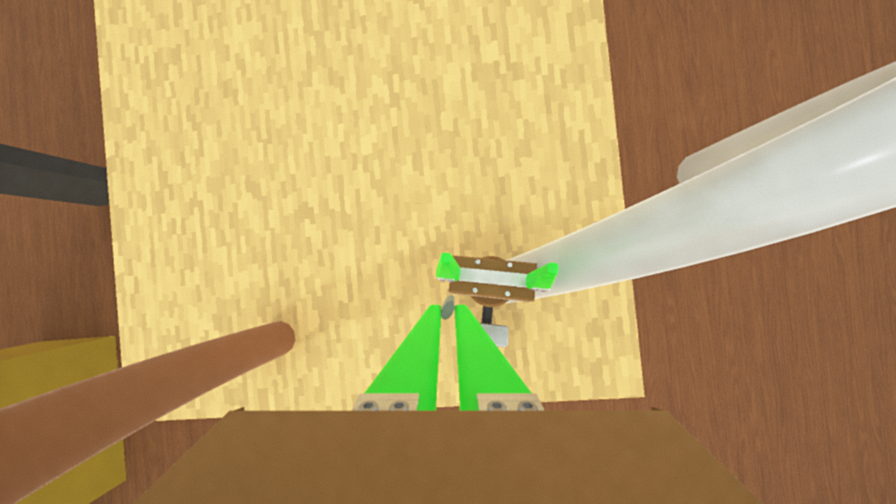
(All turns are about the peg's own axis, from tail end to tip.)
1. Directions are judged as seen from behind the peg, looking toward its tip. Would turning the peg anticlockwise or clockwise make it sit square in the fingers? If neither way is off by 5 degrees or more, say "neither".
Anticlockwise

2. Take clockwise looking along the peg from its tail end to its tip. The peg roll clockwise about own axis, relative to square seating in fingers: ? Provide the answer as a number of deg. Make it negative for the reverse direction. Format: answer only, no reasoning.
24
